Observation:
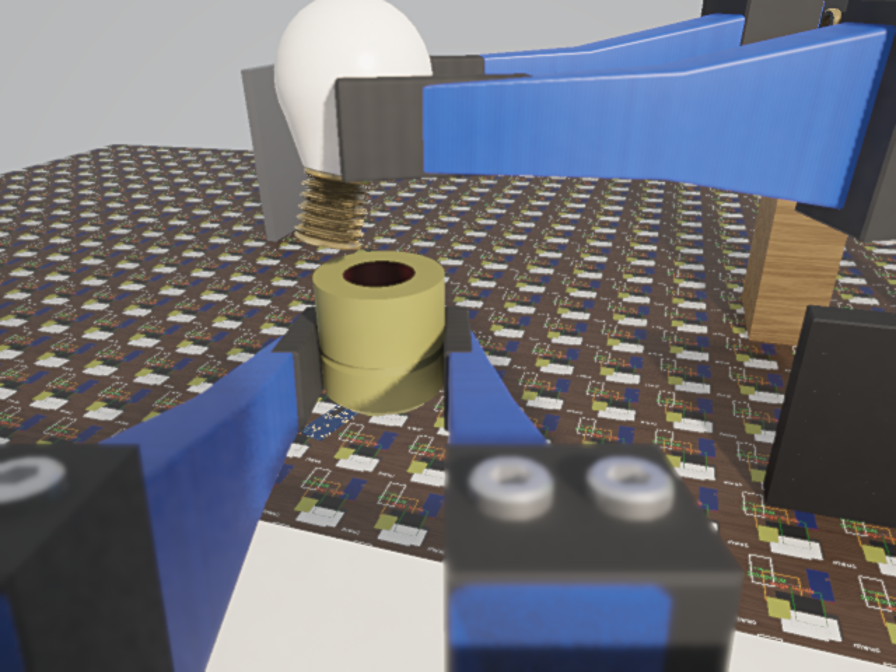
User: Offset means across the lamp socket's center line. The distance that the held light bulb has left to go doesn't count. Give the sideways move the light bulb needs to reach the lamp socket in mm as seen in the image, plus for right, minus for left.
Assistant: +8.6 mm
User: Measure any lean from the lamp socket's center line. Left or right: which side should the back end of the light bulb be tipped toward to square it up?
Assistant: Left
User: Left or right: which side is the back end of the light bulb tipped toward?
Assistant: Right
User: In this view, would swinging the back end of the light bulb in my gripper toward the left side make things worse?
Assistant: No
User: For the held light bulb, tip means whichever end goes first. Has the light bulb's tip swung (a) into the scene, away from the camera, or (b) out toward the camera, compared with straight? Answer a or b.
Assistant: b
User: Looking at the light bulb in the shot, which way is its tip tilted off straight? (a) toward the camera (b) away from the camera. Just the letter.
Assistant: a
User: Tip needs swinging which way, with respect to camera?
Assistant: Away from the camera.
